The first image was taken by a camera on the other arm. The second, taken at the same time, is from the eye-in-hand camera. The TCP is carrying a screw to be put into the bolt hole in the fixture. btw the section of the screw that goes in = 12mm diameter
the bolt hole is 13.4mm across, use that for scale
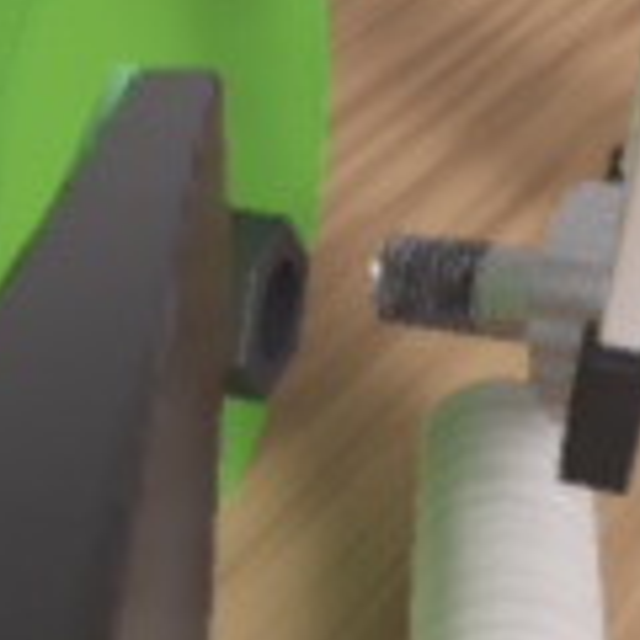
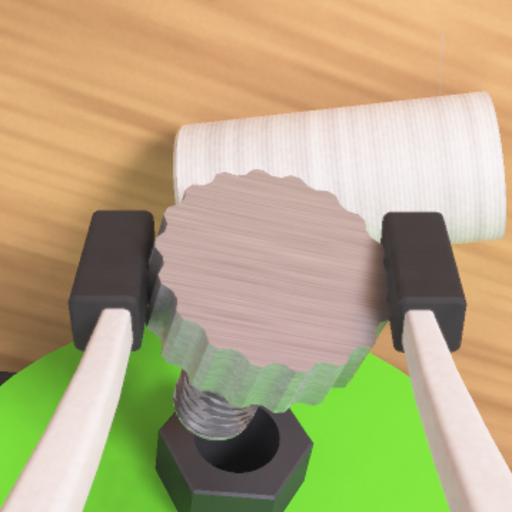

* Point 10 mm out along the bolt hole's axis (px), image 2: (243, 394)
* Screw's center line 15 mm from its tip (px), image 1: (499, 291)
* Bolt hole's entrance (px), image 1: (278, 310)
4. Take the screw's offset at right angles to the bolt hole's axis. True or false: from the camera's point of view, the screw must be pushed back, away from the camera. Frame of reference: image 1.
False
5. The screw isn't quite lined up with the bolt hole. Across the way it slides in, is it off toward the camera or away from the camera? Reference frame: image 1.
away
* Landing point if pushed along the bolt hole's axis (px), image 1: (289, 259)
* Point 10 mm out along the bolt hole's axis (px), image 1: (353, 324)
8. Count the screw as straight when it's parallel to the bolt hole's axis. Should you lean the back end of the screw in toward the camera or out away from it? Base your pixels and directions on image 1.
away
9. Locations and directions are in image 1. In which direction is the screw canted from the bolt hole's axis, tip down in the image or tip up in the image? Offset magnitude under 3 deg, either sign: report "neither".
neither
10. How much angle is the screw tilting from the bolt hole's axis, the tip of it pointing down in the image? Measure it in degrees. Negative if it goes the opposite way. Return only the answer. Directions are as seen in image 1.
1
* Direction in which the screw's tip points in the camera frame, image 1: [-0.89, -0.08, 0.46]
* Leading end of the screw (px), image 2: (213, 403)
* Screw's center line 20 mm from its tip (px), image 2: (248, 326)
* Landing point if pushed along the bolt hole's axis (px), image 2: (205, 459)
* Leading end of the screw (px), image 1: (389, 276)
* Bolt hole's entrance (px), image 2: (236, 435)
